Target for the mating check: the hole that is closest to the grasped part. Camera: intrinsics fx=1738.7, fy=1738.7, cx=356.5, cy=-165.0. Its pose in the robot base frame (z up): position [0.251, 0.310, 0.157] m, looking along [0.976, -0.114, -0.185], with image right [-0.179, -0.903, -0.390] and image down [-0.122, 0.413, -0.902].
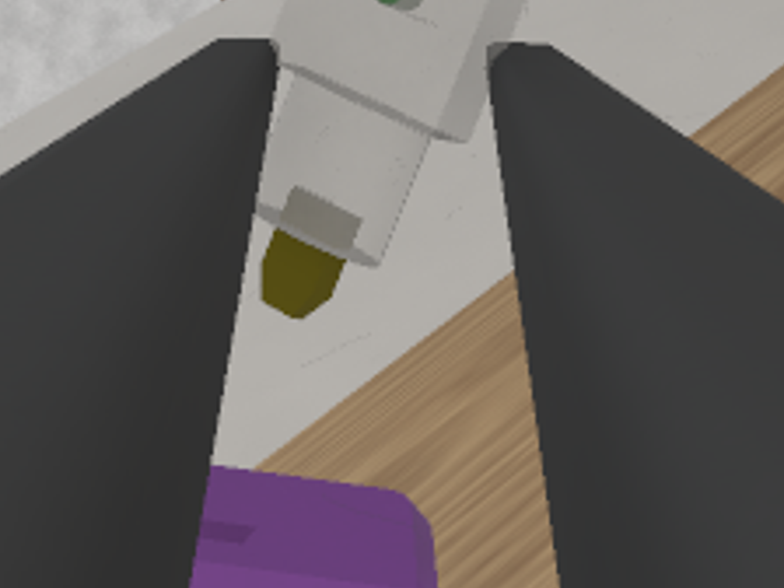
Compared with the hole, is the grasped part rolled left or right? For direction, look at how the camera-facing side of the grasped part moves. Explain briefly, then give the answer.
Across its tip, its midline runs from [261, 299] to [297, 319]
Matched to the hole, that would run from [258, 301] to [300, 317]
So it's rolled about 31° left
Answer: left
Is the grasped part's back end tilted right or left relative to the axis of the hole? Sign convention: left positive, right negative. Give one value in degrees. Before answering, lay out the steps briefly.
Tip at [279, 309]
20 mm back along its center line: [366, 95]
If it were straight, that would be at [312, 86]
The difference has a component of 55.4 px right
At about 11.54 px/mm, that's 55.4 / 11.54 = 4.8 mm
Its back end leans asin(4.8 / 20) = 14° that way, so its tip points left
Answer: -14
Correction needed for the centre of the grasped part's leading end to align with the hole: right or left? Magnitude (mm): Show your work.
Tip at [279, 309], hole at [206, 529]
Gap along the axis ≈ 17.9 mm
Pushed straight in, it lands at [250, 504]
Its miss has a component of 39.9 px right
Scale that way ≈ 11.58 px/mm
Offset = 39.9 / 11.58 = 3.4 mm
Answer: left, 3.4 mm
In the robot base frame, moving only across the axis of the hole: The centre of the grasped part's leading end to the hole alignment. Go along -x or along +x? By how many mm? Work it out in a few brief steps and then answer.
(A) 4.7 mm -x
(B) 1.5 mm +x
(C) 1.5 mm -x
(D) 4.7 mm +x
Move right ≈ -3.4 mm, along [-0.18, -0.84, -0.52]
Move farther from the camera ≈ -5.4 mm, along [0.98, -0.15, -0.10]
x: -3.4 × -0.18 + -5.4 × 0.98 = -4.7 mm
Answer: A
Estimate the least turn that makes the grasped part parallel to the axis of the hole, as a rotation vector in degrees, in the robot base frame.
[-15, -4, -3]
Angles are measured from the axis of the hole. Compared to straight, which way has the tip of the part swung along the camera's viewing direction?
Toward the camera
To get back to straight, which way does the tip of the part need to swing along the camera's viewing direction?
Away from the camera
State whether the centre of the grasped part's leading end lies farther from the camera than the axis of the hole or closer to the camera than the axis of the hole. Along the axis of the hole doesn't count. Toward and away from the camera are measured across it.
farther
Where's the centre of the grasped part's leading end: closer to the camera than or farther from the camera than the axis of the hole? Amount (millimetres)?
farther, 5.4 mm
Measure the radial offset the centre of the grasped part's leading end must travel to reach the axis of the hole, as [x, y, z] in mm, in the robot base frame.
[-4.7, 3.7, 2.3]
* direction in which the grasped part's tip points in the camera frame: [-0.38, 0.92, -0.04]
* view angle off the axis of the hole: 62°
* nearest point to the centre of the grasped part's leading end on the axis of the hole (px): [236, 327]
